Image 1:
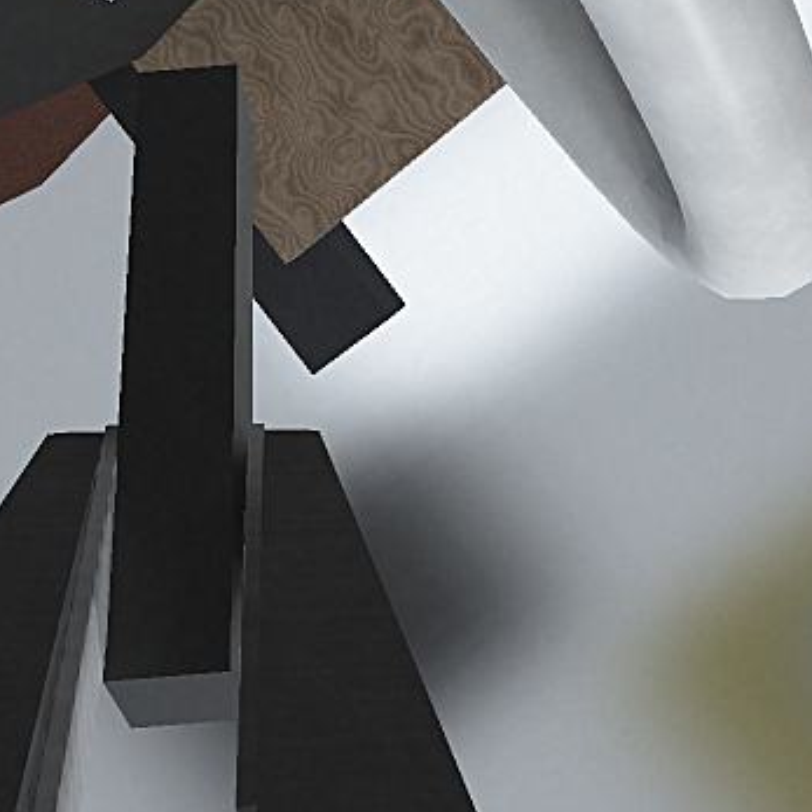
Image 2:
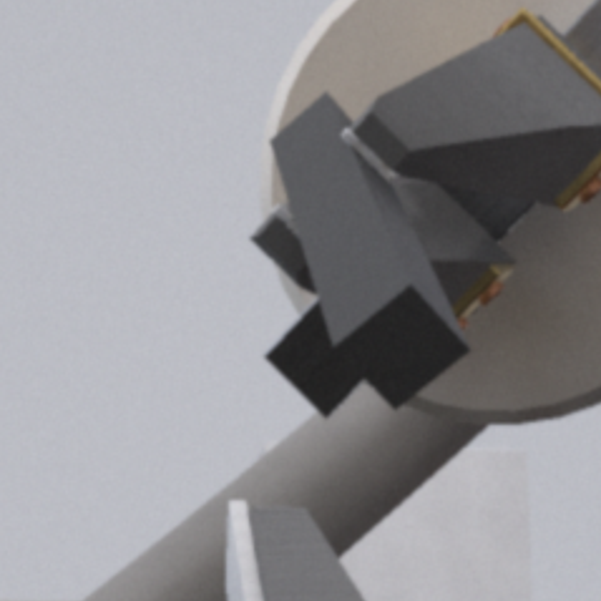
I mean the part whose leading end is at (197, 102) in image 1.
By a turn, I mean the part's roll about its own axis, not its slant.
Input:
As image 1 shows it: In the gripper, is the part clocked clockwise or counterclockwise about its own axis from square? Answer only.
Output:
Counterclockwise
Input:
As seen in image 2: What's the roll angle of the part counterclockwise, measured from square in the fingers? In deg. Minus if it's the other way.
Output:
-8
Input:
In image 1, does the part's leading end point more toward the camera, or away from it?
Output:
Away
